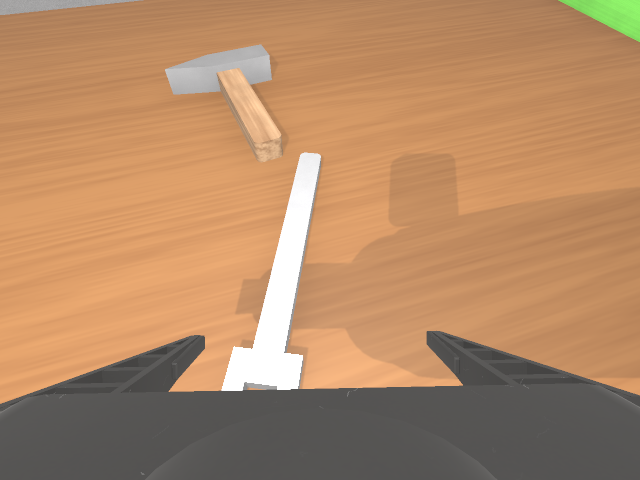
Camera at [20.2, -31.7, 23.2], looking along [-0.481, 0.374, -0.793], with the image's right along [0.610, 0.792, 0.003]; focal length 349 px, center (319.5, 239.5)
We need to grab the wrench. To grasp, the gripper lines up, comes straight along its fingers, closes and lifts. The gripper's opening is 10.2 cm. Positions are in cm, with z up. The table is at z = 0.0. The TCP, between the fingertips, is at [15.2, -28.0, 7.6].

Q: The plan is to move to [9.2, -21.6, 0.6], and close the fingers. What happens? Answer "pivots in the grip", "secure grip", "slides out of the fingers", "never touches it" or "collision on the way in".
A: secure grip
